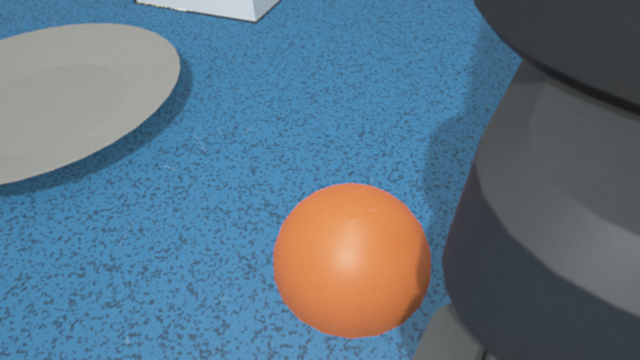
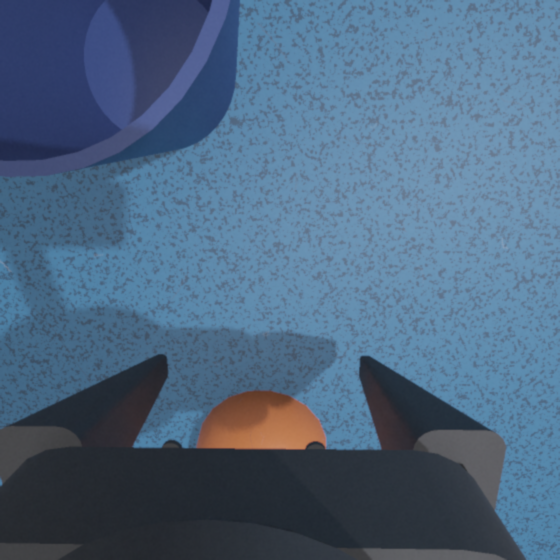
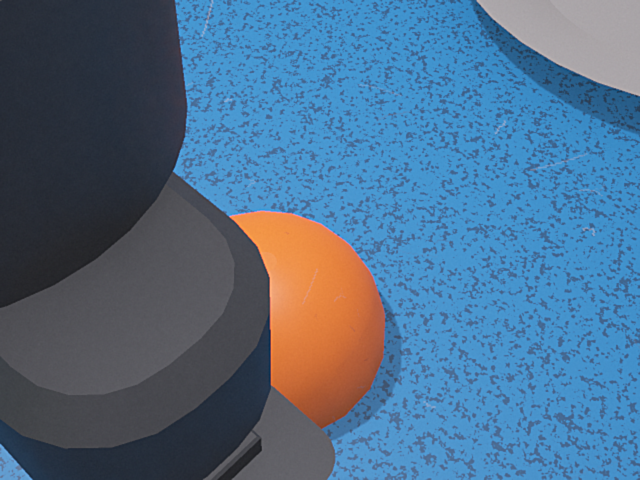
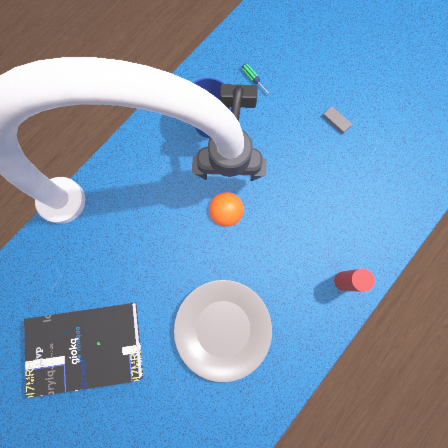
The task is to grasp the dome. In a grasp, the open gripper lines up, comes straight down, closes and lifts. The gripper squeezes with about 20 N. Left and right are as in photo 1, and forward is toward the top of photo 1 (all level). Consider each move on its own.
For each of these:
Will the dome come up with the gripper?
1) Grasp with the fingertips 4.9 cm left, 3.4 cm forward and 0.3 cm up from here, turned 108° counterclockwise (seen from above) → No.
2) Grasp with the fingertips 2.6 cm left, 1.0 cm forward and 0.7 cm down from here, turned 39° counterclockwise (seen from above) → No.
